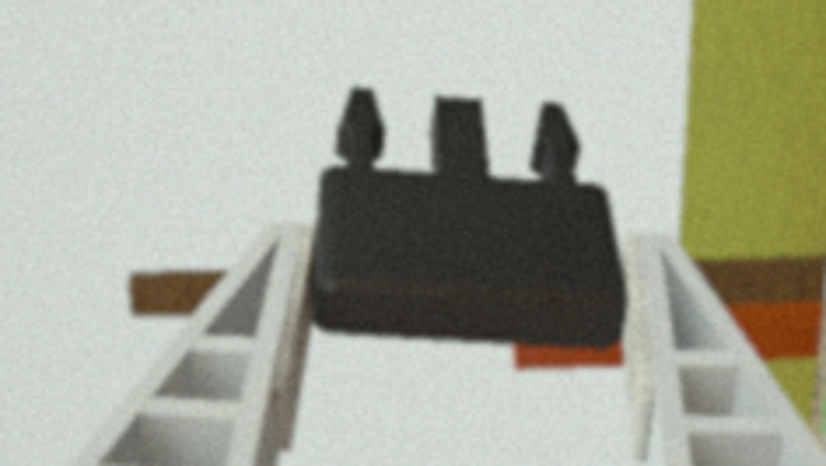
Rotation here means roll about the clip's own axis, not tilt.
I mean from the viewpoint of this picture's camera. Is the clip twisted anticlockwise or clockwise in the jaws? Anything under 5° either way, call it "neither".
clockwise
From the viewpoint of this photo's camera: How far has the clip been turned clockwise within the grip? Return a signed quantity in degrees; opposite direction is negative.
+7
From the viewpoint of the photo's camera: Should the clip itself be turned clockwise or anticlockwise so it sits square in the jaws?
anticlockwise
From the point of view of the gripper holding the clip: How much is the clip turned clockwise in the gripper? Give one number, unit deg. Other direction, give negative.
+7
